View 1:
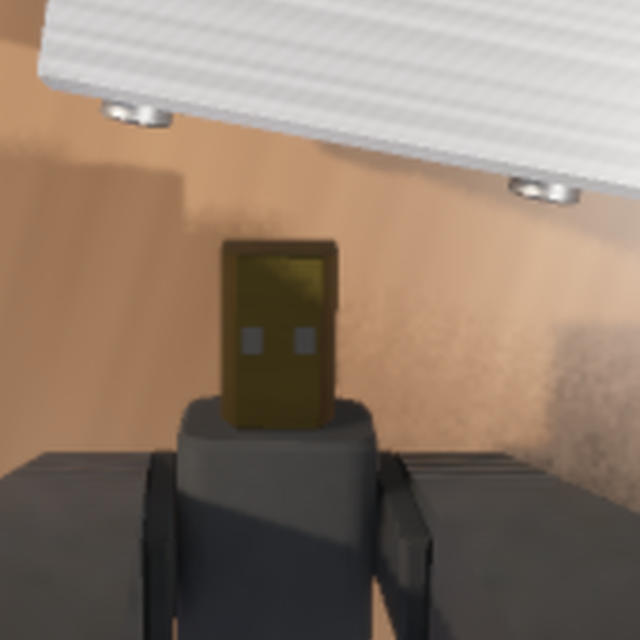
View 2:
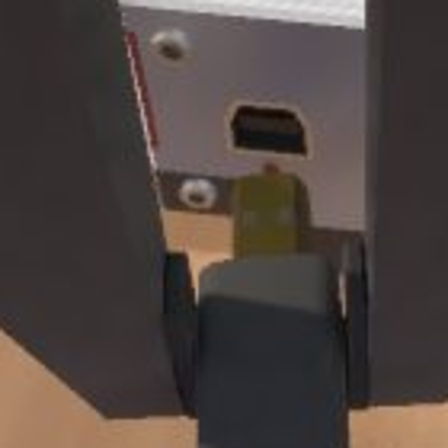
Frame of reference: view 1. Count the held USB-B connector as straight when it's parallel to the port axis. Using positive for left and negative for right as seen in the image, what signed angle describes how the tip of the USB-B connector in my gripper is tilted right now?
10°
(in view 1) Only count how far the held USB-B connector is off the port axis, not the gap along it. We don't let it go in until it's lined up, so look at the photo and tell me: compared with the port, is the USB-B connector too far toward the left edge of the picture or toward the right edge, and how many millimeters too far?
Toward the right edge, 1.7 mm
